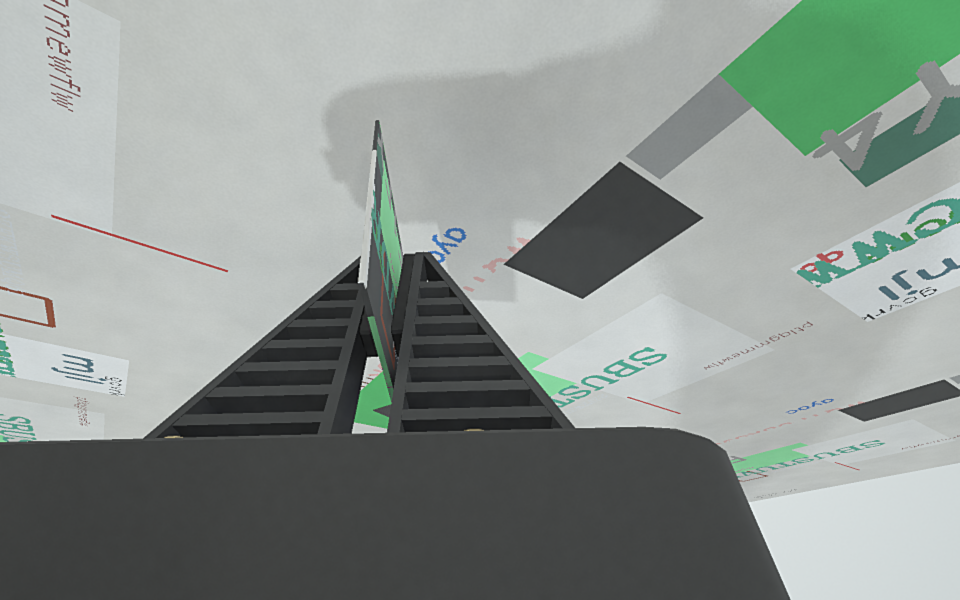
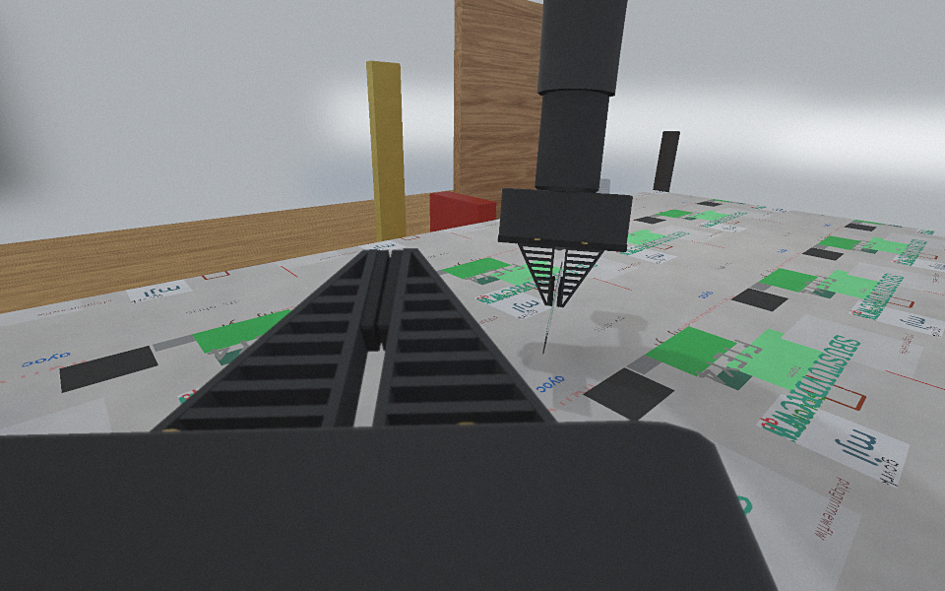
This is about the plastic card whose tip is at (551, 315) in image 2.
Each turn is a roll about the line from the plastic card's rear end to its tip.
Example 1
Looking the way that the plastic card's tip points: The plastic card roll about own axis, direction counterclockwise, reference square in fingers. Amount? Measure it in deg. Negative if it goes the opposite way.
6.5

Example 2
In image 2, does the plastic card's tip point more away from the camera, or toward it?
toward

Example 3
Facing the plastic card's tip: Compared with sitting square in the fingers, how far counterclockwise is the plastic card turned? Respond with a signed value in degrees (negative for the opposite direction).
-6.5

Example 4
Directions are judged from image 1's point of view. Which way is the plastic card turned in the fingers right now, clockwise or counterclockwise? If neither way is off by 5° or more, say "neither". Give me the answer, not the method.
counterclockwise

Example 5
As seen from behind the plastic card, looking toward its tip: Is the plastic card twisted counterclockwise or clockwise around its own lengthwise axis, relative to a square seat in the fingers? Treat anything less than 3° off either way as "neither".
counterclockwise
